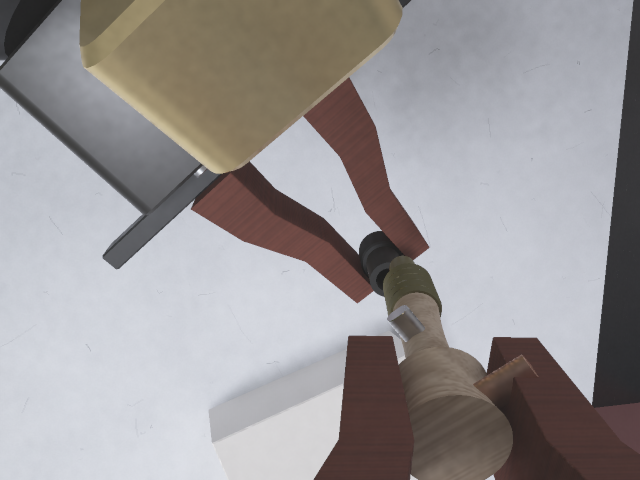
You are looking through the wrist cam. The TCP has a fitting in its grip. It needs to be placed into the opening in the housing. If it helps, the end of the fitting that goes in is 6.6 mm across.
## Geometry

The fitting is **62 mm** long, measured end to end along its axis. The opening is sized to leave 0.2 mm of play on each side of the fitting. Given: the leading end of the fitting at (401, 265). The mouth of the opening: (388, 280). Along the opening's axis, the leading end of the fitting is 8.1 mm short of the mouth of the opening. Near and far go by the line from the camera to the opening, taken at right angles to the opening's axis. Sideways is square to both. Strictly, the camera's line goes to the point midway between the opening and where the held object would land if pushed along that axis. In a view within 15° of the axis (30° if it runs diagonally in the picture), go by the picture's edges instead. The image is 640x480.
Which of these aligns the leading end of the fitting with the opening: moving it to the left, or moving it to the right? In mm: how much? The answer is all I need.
left, 4.4 mm
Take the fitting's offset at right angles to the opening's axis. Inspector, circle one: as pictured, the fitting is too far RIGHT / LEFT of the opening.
Right
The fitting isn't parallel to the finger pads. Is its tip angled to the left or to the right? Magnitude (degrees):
right, 2°
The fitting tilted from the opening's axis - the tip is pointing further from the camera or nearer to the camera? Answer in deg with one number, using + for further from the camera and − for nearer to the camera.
-1
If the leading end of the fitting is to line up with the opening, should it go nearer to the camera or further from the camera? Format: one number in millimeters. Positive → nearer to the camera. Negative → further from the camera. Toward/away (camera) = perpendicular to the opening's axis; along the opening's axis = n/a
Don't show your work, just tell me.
-6.3
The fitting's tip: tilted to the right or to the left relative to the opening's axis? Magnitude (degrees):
right, 2°
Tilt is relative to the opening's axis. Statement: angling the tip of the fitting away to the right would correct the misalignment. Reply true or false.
false
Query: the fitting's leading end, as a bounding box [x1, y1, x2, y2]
[391, 256, 411, 274]
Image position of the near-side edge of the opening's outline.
(384, 269)
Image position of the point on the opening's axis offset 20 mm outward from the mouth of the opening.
(399, 313)
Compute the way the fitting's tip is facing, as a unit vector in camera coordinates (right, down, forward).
[0.04, -0.35, 0.94]
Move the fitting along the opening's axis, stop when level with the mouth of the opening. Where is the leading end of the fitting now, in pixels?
(397, 254)
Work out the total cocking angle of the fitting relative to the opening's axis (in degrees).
2°
